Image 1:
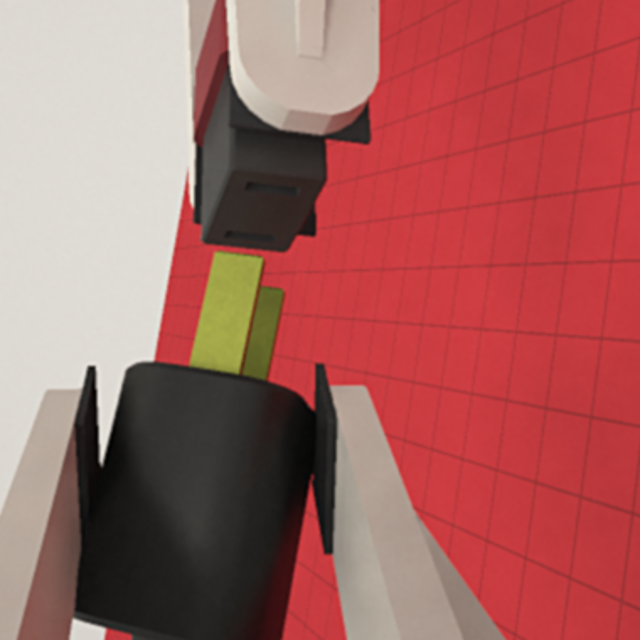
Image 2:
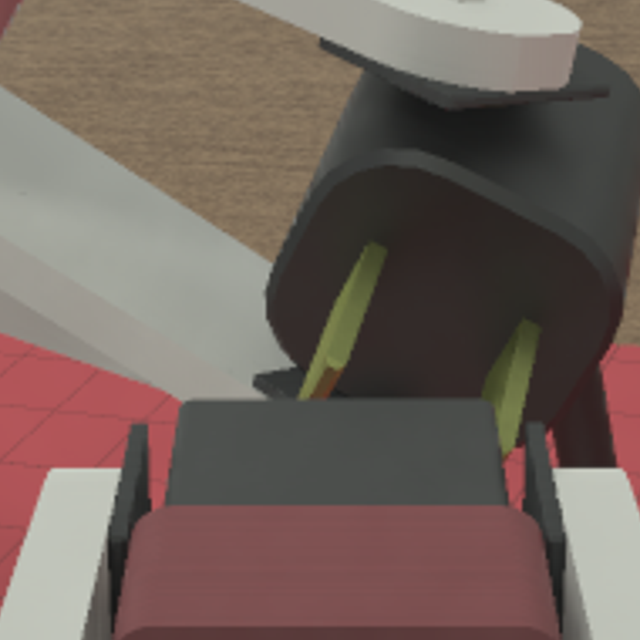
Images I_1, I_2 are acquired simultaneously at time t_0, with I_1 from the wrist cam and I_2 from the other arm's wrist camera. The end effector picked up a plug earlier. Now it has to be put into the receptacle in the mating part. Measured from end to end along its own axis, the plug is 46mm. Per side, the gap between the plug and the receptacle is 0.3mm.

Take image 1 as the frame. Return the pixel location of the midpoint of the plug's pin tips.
(252, 271)
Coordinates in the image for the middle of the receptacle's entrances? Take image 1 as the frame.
(260, 214)
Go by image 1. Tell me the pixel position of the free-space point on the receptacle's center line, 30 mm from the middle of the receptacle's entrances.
(261, 438)
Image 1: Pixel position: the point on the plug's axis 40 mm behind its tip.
(184, 588)
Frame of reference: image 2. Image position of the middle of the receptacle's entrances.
(336, 483)
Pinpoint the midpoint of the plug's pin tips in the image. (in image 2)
(399, 437)
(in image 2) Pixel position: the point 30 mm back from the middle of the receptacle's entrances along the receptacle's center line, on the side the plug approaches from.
(336, 301)
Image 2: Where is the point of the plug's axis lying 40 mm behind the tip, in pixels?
(485, 160)
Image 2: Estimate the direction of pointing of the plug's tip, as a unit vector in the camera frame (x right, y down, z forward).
[-0.21, 0.46, -0.86]
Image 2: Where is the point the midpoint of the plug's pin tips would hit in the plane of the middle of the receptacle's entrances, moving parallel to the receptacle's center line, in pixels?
(402, 481)
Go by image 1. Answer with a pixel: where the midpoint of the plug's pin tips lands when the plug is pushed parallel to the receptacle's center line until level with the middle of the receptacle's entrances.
(252, 229)
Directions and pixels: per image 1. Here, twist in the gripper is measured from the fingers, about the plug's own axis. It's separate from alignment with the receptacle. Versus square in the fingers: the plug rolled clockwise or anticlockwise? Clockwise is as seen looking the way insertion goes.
anticlockwise
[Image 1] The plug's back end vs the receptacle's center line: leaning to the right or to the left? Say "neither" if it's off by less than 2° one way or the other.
left
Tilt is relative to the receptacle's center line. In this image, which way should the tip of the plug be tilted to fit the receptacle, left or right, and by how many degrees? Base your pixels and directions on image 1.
Left, 11.6 degrees
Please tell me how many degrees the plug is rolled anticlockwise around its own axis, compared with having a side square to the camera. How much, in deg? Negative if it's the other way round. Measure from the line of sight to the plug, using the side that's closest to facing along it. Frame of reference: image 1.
+16.8
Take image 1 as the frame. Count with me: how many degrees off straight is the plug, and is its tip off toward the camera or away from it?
9.7 degrees, toward the camera.
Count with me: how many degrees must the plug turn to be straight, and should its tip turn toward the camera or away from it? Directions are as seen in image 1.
9.7 degrees, away from the camera.
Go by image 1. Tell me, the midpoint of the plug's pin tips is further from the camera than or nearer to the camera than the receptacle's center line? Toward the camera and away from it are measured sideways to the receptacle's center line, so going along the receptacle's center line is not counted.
further
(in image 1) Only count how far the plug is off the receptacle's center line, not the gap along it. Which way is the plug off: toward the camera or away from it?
Away from the camera, 4.1 mm.
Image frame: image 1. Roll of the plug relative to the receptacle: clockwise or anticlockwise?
anticlockwise
